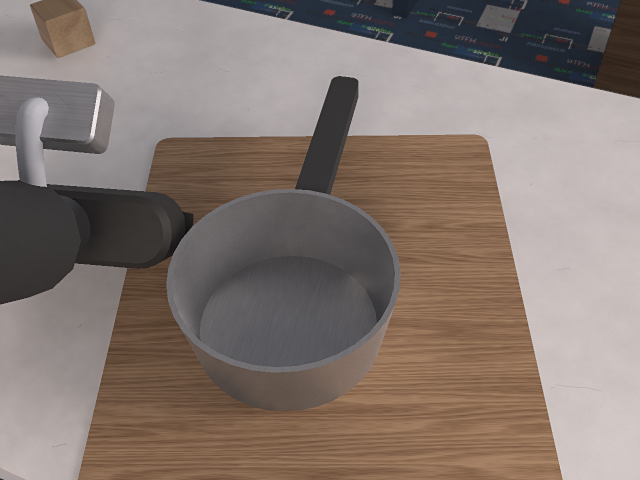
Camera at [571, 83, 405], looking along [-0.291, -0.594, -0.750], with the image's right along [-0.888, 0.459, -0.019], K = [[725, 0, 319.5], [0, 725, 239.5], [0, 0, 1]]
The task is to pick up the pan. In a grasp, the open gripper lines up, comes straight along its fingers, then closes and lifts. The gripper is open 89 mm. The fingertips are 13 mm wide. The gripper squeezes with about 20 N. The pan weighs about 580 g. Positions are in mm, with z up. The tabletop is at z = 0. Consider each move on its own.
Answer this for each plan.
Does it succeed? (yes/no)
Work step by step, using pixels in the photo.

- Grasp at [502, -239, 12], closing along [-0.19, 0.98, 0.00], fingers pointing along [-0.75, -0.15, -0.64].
Open fingertips: [173, 235] and [242, 312]
Their height above the table: 12 mm
Way in: a finger hits the pan at [172, 309].
Answer: no

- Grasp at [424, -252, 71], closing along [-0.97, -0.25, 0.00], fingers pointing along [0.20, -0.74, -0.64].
Open fingertips: [243, 193] and [342, 132]
Their height above the table: 71 mm
Way in: clear.
Between the pads: nothing. They close 9 mm to the side of it.
Answer: no
